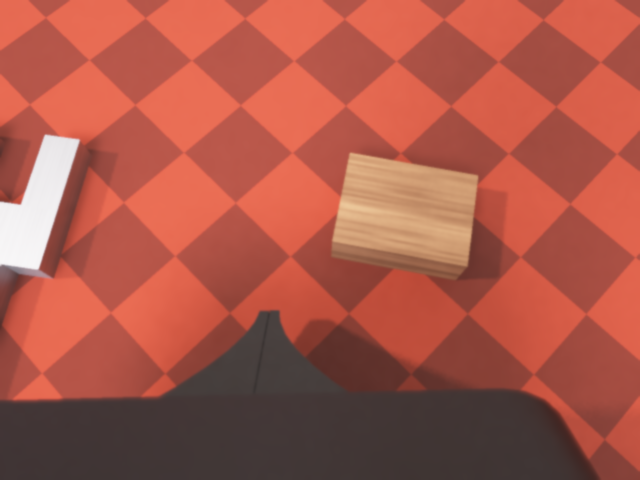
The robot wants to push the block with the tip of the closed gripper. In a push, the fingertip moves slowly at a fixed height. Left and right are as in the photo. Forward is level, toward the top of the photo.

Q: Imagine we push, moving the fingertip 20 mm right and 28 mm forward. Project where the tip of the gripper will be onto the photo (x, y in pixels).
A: (358, 222)

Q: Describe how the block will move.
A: It slides, and turns clockwise by about 30° (seen from above).

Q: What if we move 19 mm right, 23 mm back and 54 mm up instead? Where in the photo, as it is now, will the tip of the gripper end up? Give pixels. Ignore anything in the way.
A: (381, 442)
